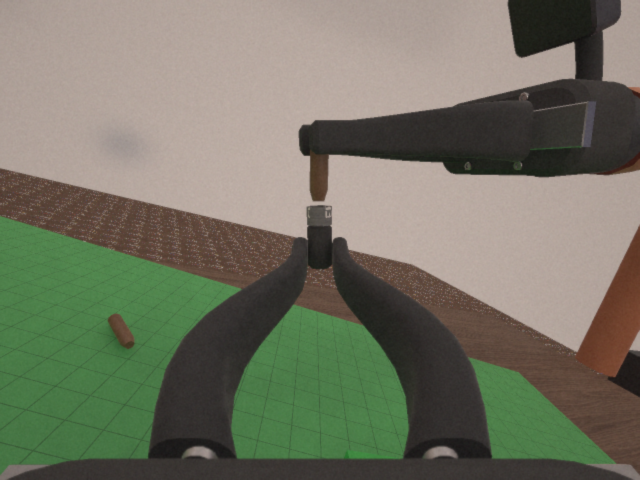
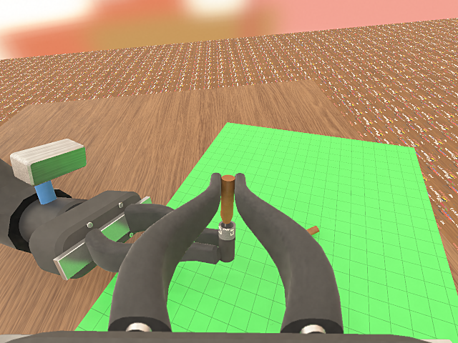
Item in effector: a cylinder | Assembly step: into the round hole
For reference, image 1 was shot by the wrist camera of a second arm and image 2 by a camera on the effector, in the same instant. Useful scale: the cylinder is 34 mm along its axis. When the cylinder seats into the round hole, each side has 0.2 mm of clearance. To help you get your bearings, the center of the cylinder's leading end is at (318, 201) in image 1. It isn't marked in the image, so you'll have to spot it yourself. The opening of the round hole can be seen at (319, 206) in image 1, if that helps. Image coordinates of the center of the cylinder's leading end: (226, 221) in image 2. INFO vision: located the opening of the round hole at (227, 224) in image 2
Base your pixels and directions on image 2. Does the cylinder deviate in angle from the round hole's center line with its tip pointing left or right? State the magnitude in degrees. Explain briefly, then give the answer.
Tip at (226, 221)
30 mm back along its center line: (228, 183)
If it were straight, that would be at (227, 182)
The difference has a component of 0.7 px right
At about 1.57 px/mm, that's 0.7 / 1.57 = 0.4 mm
Its tail end leans asin(0.4 / 30) = 1° that way, so its tip points left
=> Left, 1 deg
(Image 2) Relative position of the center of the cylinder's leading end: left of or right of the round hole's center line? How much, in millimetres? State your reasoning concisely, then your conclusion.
Tip at (226, 221), round hole at (227, 224)
Gap along the axis ≈ 2.5 mm
Pushed straight in, it lands at (226, 224)
Its miss has a component of 0.8 px left
Scale that way ≈ 1.45 px/mm
Offset = 0.8 / 1.45 = 0.6 mm
=> Left, 0.6 mm
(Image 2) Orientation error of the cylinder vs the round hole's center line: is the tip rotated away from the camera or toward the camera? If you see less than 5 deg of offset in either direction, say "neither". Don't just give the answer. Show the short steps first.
Tip at (226, 221)
30 mm back along its center line: (228, 183)
If it were straight, that would be at (227, 182)
The difference has a component of 1.0 px toward the camera
At about 0.69 px/mm, that's 1.0 / 0.69 = 1.4 mm
Its tail end leans asin(1.4 / 30) = 3° that way, so its tip points away from the camera
=> neither
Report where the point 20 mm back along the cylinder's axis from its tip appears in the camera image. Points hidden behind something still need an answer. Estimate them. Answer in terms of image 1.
(319, 157)
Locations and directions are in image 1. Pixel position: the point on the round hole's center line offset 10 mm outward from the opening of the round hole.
(318, 184)
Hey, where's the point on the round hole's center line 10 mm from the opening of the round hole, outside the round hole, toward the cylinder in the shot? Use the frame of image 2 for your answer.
(227, 212)
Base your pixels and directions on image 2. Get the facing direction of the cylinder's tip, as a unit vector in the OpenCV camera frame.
[-0.04, 0.90, 0.44]
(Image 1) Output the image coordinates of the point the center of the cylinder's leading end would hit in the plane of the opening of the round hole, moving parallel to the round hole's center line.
(318, 206)
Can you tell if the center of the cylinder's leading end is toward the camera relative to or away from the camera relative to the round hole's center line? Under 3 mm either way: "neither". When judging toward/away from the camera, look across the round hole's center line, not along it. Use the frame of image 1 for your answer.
neither
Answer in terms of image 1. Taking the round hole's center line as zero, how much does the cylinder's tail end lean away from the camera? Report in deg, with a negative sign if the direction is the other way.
+2
